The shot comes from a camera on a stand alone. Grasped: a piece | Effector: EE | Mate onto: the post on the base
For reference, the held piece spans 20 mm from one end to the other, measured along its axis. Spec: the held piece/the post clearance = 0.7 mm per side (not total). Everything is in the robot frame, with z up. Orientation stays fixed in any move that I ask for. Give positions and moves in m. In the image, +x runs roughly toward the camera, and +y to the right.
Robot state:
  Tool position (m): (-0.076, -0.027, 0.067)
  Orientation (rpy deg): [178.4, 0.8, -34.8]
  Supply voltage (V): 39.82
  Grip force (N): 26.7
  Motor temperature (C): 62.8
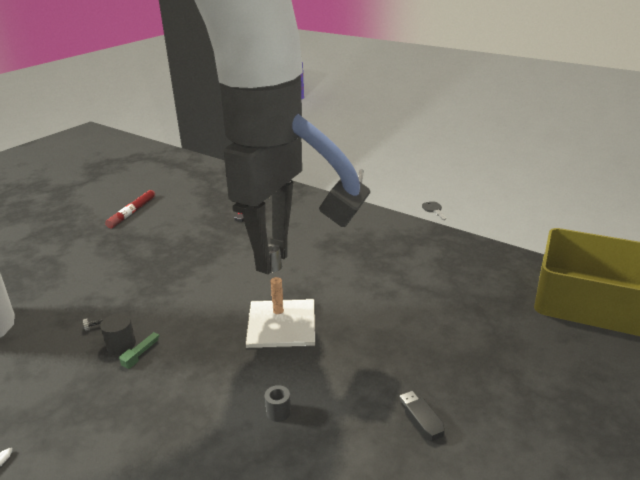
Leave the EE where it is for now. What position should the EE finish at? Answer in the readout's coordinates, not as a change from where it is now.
(-0.076, -0.027, 0.067)
